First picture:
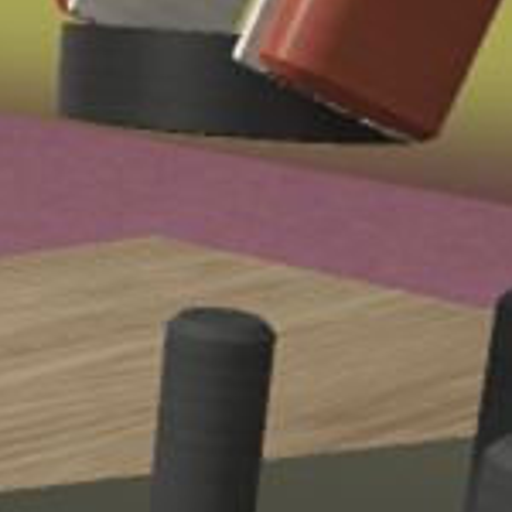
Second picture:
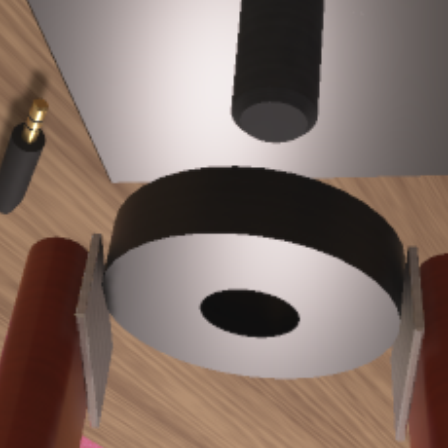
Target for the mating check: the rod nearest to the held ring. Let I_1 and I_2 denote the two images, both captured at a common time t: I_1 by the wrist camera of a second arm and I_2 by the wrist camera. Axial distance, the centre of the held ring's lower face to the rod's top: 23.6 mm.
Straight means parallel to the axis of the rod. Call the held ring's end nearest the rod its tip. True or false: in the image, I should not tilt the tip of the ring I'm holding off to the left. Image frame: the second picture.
False
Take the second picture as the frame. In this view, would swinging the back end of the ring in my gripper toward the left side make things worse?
Yes
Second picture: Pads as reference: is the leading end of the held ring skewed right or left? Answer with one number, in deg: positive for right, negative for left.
5
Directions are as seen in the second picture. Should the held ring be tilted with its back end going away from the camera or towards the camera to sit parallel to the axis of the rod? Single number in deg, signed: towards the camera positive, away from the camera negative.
-1
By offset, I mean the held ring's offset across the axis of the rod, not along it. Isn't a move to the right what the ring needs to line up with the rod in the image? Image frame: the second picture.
Yes
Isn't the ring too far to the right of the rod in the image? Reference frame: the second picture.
No
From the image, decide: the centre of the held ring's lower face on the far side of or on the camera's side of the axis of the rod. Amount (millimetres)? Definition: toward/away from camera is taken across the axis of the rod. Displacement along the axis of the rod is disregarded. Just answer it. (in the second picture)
far side, 0.4 mm
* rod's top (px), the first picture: (222, 316)
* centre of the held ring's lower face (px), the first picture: (236, 127)
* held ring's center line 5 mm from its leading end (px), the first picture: (240, 85)
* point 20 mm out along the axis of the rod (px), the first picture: (239, 158)
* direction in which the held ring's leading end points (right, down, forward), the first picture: [-0.07, 0.96, 0.28]
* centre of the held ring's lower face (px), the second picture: (258, 251)
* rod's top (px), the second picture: (273, 122)
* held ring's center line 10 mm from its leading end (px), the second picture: (250, 308)
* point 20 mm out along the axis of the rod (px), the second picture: (265, 230)
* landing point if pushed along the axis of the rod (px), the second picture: (268, 123)
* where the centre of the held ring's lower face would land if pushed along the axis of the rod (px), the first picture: (217, 315)
